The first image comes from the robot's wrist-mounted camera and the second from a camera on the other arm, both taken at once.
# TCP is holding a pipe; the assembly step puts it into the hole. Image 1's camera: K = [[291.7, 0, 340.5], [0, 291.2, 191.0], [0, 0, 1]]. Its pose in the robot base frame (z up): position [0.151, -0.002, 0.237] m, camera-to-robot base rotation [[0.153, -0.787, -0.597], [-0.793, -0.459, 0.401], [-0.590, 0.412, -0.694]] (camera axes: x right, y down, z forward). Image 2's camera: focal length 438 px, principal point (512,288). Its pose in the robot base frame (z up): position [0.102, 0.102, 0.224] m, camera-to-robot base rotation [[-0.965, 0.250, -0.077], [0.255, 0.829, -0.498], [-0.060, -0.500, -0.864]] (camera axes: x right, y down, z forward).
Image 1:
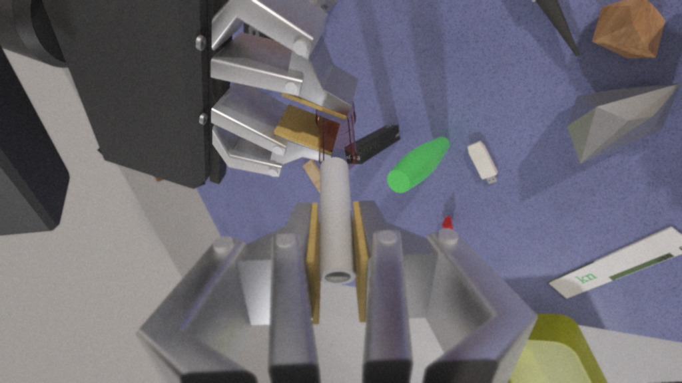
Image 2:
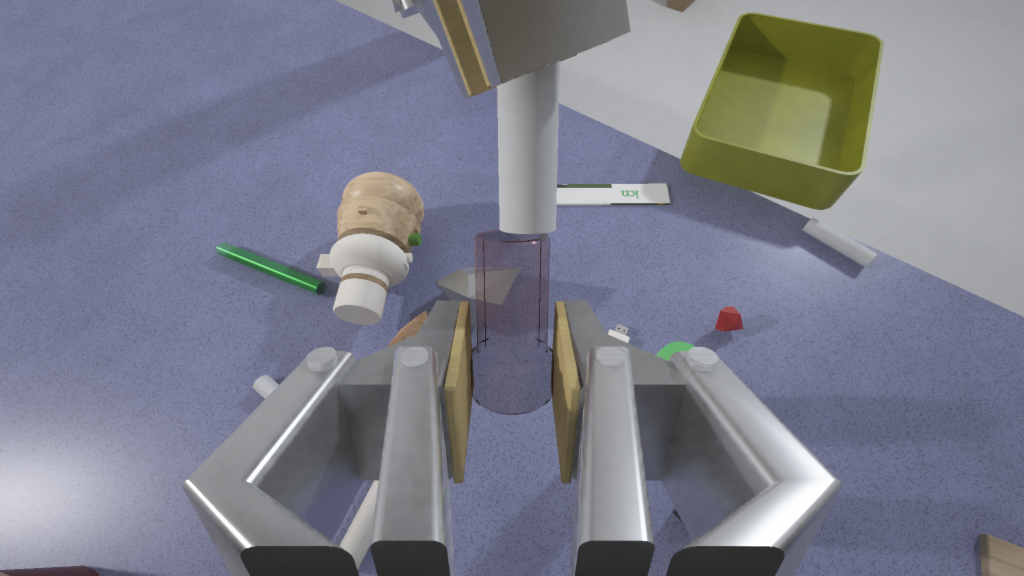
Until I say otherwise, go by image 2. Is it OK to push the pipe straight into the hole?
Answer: Not yet. Shift the pipe 3.1 mm left and 0.6 mm to the far side. Then guide it straight in.
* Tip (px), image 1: (334,167)
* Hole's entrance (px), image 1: (337,160)
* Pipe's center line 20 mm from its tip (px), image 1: (335,208)
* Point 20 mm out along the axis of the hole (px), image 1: (340,200)
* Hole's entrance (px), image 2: (512,235)
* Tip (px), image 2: (527,228)
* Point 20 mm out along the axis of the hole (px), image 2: (512,128)
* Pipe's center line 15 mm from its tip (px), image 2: (527,149)
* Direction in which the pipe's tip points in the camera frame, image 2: [0.01, 0.95, 0.31]
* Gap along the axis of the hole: 1.4 mm
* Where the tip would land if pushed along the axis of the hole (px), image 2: (527,236)
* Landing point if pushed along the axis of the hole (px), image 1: (334,165)
